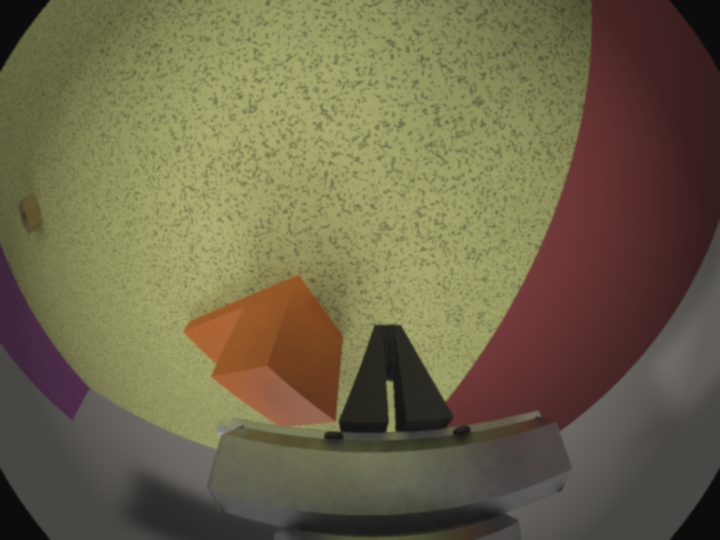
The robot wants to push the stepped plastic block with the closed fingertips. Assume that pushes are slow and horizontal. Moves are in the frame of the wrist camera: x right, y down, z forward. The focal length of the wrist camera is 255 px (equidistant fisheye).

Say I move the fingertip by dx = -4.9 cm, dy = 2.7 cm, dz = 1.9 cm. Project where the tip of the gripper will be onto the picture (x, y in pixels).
(289, 371)

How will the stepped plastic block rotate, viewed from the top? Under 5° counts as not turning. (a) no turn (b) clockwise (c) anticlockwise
a

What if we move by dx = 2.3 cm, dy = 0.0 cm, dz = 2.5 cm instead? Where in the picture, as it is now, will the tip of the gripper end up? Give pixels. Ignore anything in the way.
(424, 321)

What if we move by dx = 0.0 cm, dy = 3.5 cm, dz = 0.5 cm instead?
(383, 399)

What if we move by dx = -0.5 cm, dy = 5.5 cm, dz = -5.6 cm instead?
(379, 531)

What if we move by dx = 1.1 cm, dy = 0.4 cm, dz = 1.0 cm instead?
(407, 337)

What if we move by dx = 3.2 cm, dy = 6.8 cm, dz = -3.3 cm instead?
(461, 493)

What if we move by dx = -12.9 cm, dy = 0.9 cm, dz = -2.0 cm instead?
(124, 342)

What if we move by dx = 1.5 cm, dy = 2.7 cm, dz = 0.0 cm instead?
(418, 388)
